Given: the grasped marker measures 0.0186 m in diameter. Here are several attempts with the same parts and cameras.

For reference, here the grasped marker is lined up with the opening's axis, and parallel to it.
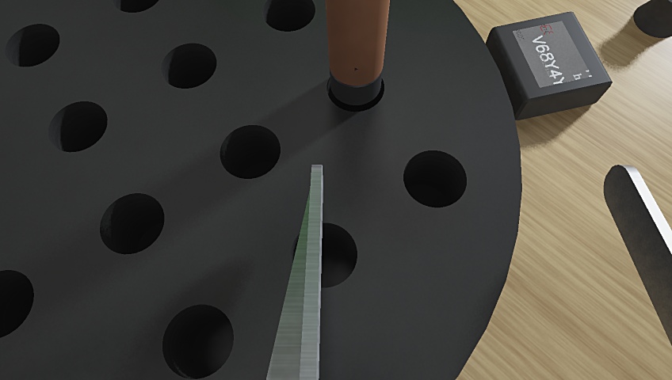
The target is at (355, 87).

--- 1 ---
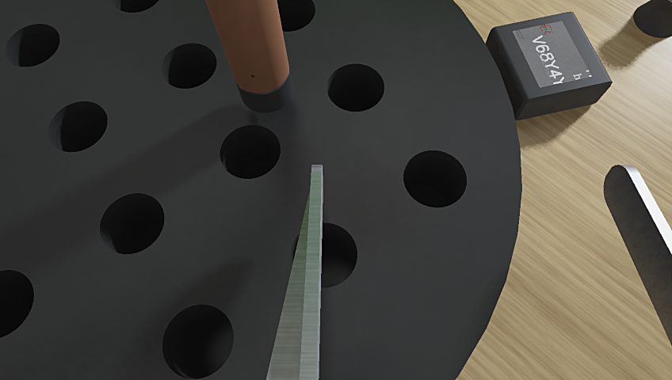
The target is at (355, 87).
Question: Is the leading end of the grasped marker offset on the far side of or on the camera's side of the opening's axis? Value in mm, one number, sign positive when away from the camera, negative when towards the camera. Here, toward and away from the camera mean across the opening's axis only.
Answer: -2.5
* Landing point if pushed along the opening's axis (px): (270, 102)

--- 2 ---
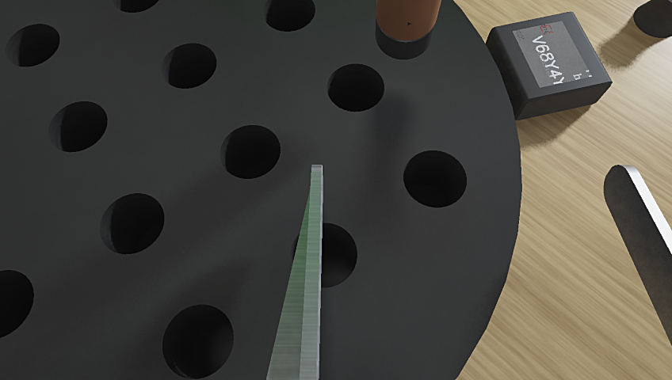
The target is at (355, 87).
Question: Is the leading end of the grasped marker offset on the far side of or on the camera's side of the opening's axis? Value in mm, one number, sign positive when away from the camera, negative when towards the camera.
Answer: 6.2
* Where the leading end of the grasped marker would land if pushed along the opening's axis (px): (397, 76)

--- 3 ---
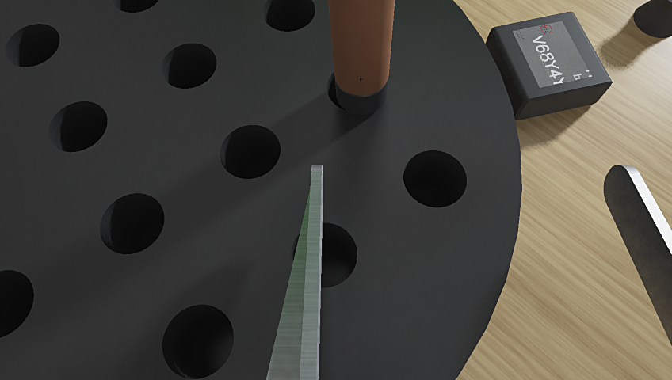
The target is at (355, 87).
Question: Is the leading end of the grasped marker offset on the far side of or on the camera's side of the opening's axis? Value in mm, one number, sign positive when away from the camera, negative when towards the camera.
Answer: -3.7
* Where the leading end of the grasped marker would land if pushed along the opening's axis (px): (361, 95)

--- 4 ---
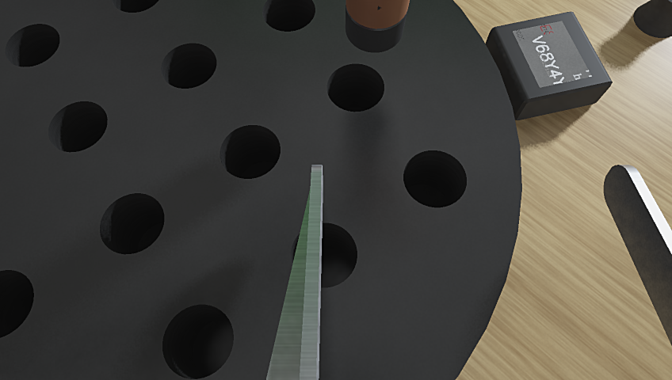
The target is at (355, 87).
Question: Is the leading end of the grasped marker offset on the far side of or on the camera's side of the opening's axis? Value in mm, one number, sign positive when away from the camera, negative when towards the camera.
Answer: 3.4
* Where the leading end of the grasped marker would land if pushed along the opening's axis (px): (370, 80)

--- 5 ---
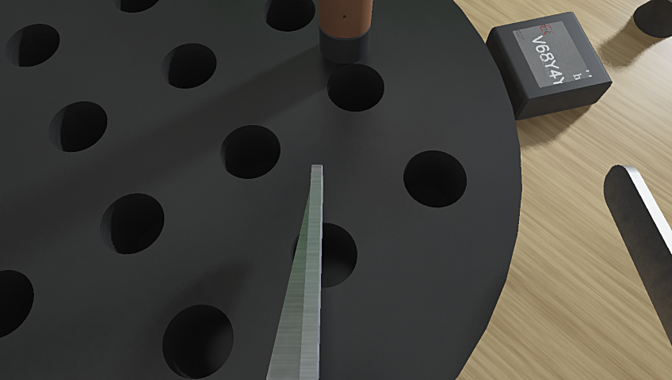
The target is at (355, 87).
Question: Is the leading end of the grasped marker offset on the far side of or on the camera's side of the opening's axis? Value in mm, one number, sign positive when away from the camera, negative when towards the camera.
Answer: 15.8
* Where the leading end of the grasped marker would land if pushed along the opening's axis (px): (344, 53)

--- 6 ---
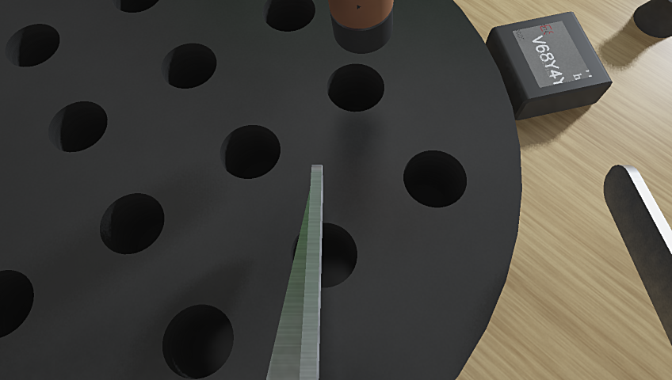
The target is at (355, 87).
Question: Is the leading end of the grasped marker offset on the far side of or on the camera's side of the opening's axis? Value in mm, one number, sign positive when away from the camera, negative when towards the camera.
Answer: 0.4
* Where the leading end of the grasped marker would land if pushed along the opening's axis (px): (360, 86)

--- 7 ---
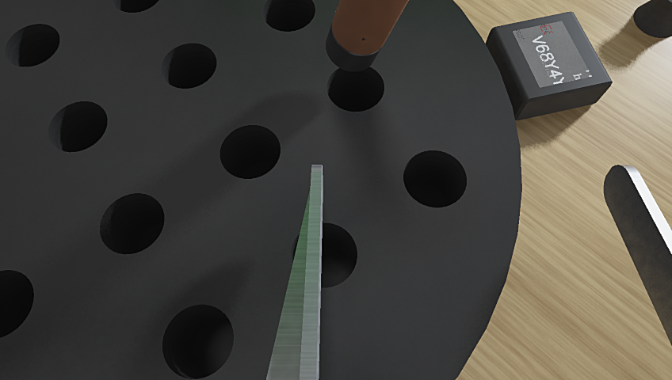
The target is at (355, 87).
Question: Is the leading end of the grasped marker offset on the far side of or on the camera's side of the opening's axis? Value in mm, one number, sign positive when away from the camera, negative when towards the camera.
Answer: 7.6
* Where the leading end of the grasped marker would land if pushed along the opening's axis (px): (350, 70)
